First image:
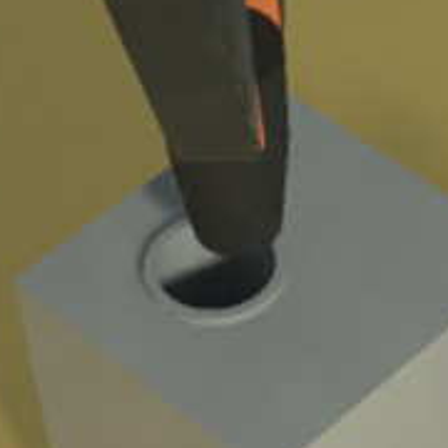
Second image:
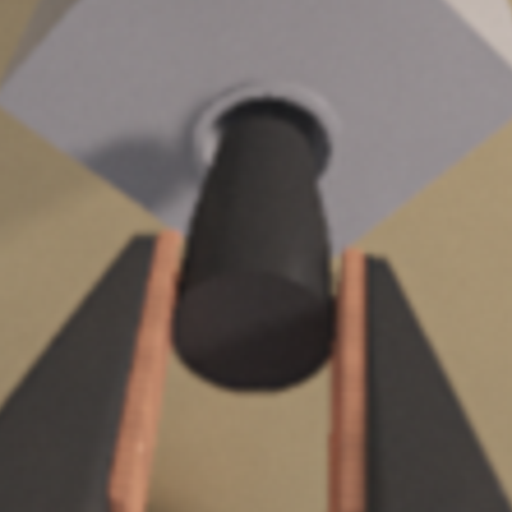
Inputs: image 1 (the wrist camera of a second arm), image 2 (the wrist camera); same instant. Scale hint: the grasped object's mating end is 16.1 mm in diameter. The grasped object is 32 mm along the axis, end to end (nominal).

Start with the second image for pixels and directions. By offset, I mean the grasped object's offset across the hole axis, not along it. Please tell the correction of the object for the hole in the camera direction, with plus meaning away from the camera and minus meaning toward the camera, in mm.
+3.6 mm
